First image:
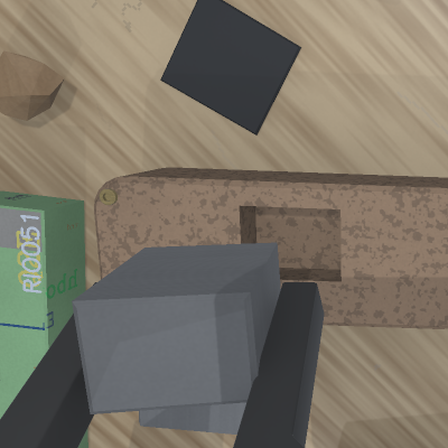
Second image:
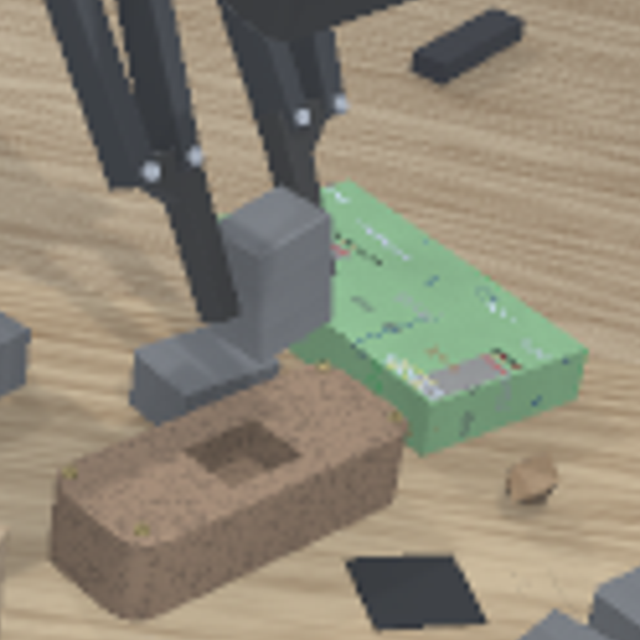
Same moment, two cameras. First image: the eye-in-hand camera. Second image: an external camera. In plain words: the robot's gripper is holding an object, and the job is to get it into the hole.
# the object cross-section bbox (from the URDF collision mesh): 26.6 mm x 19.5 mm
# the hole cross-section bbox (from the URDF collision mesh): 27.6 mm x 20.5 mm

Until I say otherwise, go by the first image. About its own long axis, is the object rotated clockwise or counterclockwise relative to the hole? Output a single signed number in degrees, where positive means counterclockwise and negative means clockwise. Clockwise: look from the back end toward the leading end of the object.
2
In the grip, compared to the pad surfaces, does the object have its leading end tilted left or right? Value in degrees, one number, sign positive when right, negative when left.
-10
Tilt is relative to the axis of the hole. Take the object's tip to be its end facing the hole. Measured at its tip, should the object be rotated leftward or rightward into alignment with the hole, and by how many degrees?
Rightward, 10°
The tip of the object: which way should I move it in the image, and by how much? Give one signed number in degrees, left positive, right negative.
-10°
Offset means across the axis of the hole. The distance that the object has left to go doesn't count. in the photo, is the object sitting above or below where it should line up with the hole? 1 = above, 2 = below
2
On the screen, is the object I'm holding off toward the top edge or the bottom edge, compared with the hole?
bottom
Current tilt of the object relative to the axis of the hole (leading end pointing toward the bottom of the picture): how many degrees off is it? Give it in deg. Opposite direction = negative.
-1
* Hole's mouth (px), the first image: (290, 244)
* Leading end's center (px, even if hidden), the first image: (217, 287)
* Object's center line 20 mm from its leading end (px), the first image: (194, 320)
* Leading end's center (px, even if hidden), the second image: (271, 328)
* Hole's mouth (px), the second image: (242, 452)
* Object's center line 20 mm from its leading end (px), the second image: (270, 268)
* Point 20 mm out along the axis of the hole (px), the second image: (252, 391)
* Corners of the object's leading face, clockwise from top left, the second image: (215, 334), (280, 294), (326, 322), (261, 364)
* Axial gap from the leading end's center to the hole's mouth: 38 mm
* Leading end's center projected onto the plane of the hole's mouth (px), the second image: (253, 444)
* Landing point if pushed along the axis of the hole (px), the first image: (271, 248)
